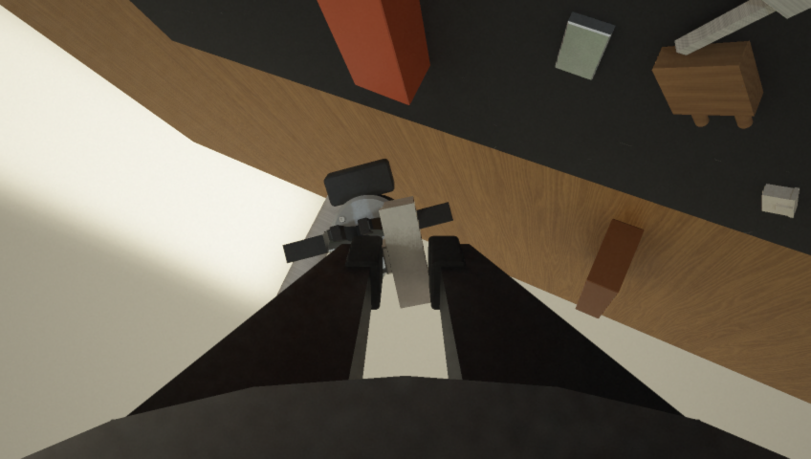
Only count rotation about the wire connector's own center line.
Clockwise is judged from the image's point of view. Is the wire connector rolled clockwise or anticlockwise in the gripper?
anticlockwise
